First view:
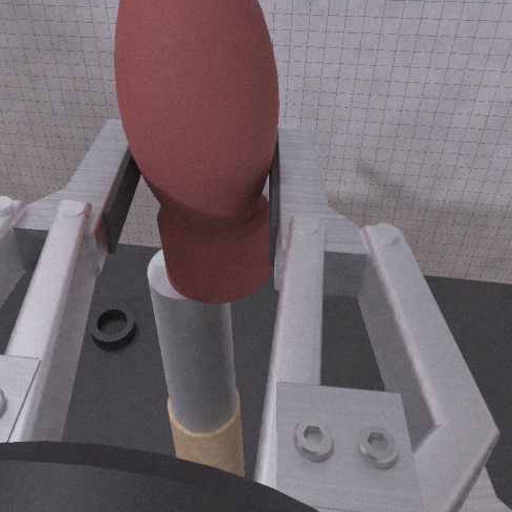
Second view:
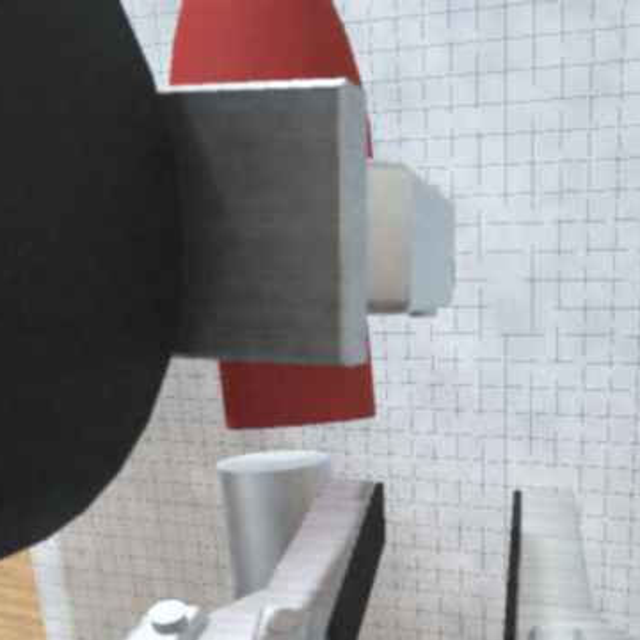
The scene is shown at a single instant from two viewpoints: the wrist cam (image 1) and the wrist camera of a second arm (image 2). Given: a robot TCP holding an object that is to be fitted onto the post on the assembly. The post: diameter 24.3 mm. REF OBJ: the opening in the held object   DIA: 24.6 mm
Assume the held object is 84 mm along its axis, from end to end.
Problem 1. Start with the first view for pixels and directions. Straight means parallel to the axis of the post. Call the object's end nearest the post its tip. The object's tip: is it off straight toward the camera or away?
Toward, by 5°.

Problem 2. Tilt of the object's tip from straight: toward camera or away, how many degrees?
Toward, 5°

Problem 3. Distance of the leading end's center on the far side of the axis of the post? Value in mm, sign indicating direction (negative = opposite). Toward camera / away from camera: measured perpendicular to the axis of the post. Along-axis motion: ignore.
-9.6

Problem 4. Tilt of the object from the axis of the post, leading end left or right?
right

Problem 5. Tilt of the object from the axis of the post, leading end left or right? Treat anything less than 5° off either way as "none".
none
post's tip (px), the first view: x=187, y=268
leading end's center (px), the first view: x=219, y=265
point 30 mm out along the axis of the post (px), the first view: x=177, y=188
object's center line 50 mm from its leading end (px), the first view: x=199, y=100
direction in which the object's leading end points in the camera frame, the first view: [0.11, 0.88, 0.47]
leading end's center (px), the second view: x=302, y=422
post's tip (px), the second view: x=273, y=460
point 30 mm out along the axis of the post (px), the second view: x=259, y=316
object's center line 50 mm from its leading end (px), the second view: x=274, y=158
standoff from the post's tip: 9.2 mm
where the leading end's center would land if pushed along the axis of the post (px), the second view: x=306, y=467
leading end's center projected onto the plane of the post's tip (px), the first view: x=221, y=288

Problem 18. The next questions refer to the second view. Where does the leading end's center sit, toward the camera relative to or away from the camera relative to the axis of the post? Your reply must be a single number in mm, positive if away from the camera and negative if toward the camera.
-11.8

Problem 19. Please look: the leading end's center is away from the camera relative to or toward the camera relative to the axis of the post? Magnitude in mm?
toward, 11.8 mm
